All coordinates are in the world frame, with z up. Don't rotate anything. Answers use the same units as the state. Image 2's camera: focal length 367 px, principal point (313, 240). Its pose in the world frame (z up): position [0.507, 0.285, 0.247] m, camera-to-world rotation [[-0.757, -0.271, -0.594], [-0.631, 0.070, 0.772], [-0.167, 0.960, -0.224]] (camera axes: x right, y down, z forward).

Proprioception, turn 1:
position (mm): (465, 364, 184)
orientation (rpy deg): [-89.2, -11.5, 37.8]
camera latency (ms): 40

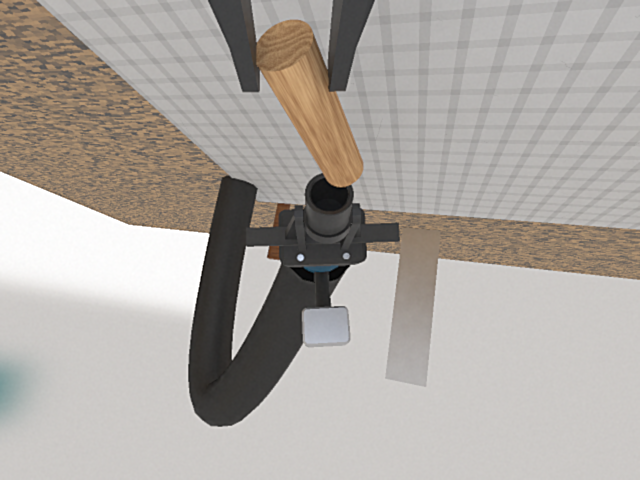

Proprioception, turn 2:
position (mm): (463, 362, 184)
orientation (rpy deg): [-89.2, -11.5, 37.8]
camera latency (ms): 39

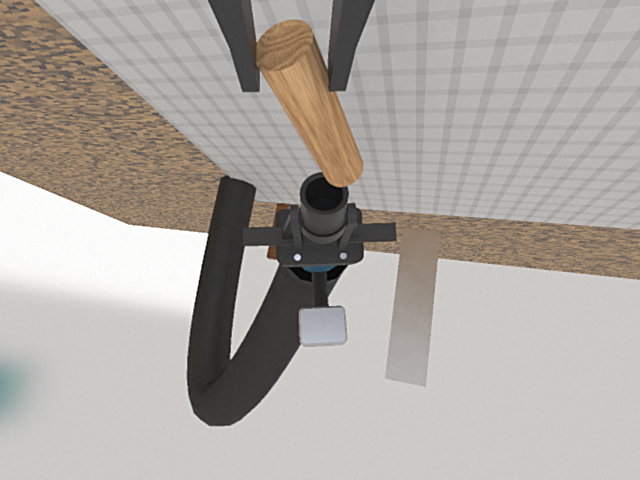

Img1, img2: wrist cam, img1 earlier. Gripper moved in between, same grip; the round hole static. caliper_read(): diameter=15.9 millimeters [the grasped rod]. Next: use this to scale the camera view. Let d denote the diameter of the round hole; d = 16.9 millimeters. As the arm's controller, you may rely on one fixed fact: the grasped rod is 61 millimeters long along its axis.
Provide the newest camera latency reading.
39 ms
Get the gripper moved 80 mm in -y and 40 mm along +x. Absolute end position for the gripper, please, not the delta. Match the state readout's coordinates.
(503, 282, 184)
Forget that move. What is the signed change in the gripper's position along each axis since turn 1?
(-2, -2, 0)
